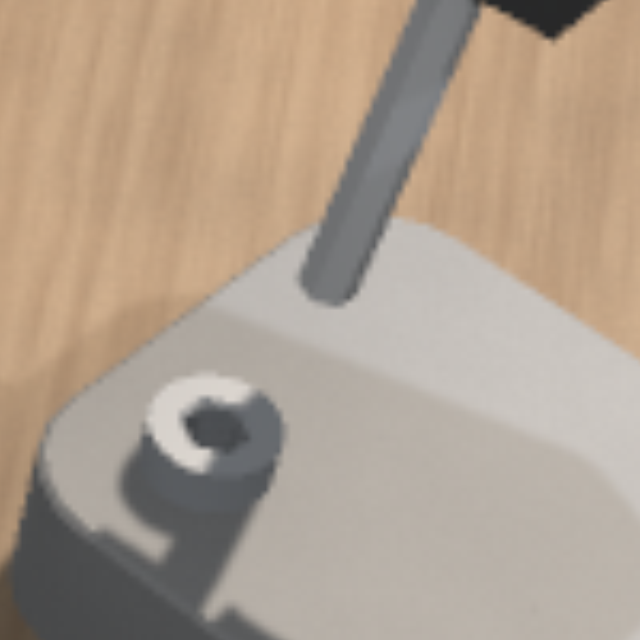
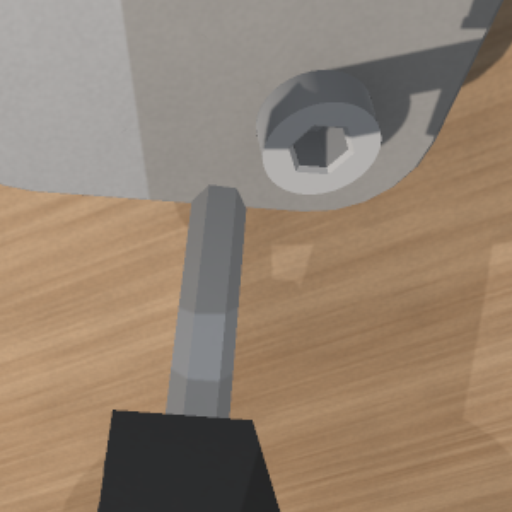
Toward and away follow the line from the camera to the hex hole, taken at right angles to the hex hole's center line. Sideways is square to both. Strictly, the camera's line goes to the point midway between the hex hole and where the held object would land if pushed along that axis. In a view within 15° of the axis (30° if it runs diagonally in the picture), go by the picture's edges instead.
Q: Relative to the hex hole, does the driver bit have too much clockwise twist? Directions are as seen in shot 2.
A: No.
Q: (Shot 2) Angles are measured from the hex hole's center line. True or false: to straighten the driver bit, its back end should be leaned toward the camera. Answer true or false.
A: false
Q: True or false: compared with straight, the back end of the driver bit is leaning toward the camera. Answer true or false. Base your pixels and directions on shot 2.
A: true
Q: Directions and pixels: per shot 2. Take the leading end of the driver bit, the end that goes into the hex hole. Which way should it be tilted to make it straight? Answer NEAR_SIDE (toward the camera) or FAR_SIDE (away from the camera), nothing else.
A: NEAR_SIDE
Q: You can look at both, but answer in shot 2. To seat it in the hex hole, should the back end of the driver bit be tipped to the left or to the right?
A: right
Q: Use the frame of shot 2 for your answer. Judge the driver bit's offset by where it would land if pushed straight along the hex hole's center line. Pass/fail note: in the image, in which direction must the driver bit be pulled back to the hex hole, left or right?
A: Right
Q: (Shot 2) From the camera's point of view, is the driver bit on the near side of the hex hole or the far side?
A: The near side.
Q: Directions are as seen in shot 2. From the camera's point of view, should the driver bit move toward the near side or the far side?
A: Toward the far side.
